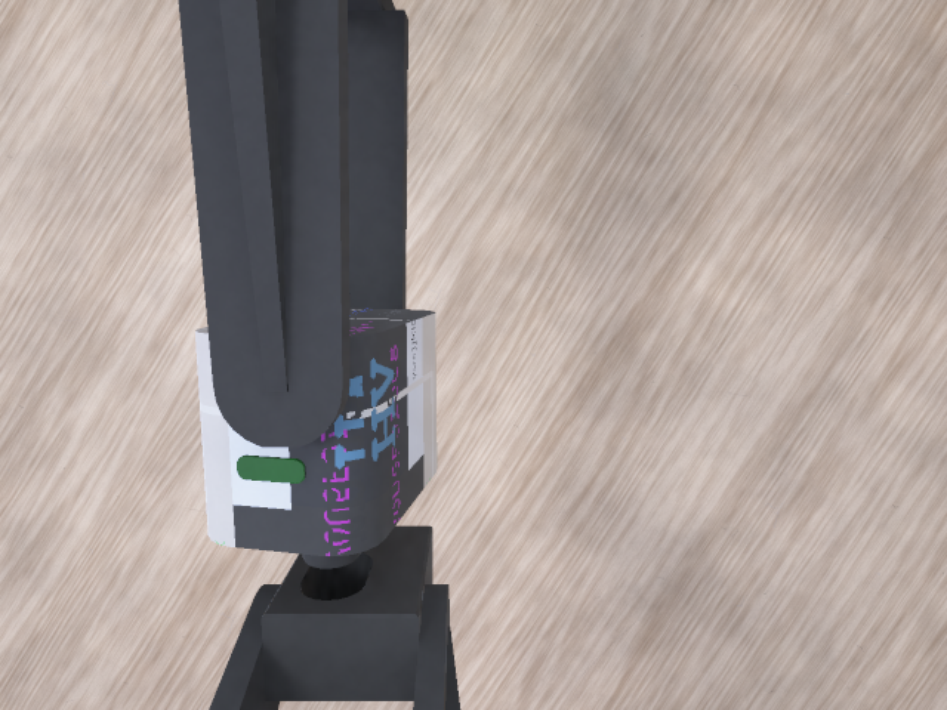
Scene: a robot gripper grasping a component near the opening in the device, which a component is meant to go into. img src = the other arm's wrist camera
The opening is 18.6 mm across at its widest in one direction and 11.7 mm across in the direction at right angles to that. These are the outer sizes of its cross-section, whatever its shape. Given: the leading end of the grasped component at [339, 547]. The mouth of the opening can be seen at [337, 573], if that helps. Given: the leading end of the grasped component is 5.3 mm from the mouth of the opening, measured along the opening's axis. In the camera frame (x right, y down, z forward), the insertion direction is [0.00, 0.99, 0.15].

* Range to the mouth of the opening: 13.2 cm
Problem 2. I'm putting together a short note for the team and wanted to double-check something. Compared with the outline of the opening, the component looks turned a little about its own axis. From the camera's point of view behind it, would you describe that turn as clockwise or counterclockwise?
Clockwise
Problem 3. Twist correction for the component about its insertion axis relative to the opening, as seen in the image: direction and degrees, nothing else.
counterclockwise 11°
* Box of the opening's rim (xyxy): [301, 551, 371, 599]
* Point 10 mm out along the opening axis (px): [336, 524]
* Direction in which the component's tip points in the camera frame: [0.00, 0.99, 0.15]
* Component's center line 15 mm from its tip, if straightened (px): [336, 472]
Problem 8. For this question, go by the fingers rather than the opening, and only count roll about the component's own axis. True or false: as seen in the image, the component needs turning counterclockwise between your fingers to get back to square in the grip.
True
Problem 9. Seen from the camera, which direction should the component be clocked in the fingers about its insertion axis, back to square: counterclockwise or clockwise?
counterclockwise
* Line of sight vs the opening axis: 63°
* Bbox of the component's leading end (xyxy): [304, 529, 371, 568]
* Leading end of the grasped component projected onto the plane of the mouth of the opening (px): [340, 573]
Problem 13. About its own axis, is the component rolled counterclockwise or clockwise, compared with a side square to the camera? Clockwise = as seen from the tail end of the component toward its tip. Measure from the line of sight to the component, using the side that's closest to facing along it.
Clockwise
